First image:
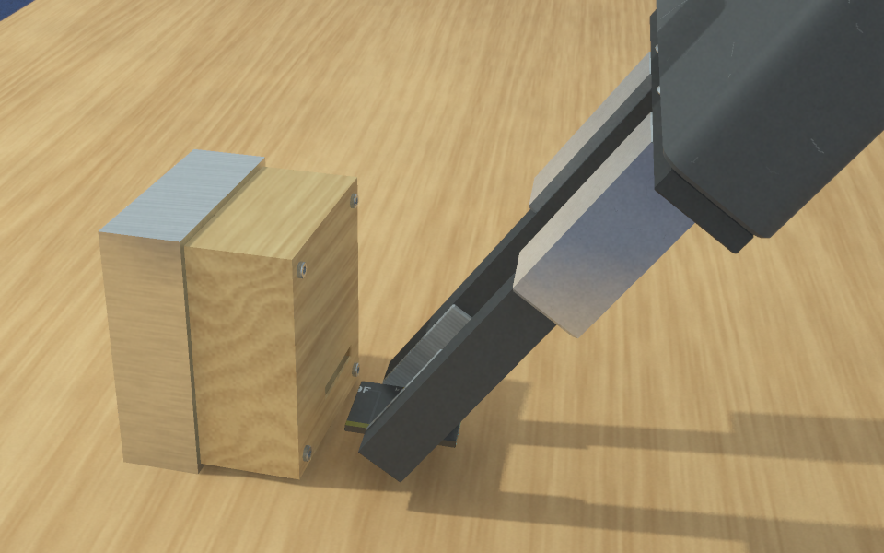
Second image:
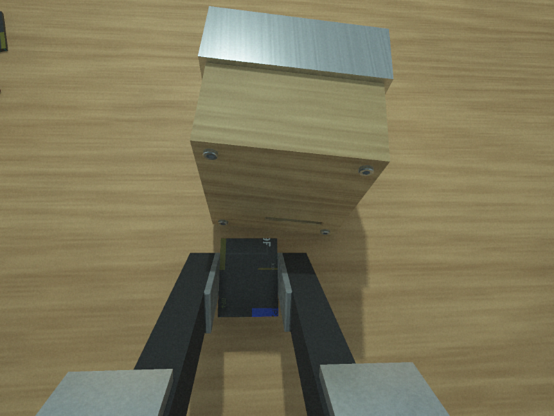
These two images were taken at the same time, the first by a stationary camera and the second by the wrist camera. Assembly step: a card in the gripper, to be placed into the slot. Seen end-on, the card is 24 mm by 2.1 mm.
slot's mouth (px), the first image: [338, 371]
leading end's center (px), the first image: [353, 405]
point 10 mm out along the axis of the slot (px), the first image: [369, 376]
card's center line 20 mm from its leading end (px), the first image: [420, 415]
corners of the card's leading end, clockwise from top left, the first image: [361, 380], [360, 386], [344, 430], [344, 424]
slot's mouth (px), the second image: [294, 221]
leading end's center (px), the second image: [249, 238]
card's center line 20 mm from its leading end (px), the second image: [248, 286]
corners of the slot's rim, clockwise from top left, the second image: [266, 217], [322, 222], [321, 225], [265, 219]
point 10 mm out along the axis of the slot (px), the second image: [292, 242]
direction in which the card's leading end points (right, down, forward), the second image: [-0.02, -0.94, 0.33]
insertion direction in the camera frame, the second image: [0.07, -0.92, 0.40]
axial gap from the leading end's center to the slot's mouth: 10 mm
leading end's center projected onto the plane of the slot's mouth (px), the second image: [251, 216]
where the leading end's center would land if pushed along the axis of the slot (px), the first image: [318, 400]
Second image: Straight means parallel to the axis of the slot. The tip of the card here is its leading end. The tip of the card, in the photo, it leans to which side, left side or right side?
left
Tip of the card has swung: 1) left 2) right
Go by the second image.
1
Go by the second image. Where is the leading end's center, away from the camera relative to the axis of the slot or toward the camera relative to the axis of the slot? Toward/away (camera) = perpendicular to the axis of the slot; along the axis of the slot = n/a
toward
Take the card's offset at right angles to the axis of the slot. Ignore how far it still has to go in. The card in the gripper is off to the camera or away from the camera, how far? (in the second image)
To the camera, 2 mm.
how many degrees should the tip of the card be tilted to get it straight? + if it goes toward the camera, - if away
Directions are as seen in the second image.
-4°
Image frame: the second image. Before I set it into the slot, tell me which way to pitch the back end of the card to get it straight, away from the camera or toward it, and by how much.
Toward the camera by 4°
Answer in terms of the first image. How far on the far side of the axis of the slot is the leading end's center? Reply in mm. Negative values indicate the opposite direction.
-17
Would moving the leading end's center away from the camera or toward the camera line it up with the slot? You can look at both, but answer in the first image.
away
